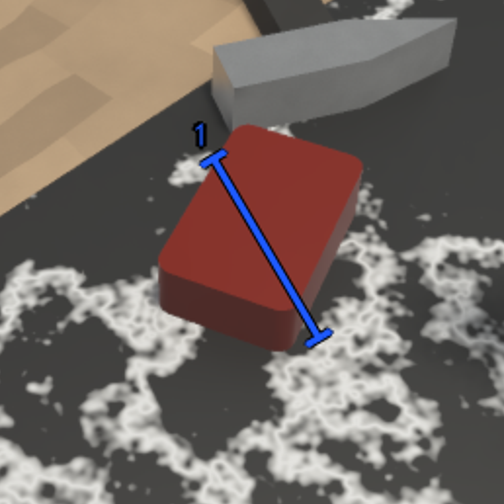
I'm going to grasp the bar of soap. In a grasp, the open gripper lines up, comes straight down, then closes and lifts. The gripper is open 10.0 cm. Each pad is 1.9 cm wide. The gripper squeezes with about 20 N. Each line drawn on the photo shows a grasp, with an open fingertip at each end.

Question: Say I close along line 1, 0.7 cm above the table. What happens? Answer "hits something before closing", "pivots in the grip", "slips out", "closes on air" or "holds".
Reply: holds
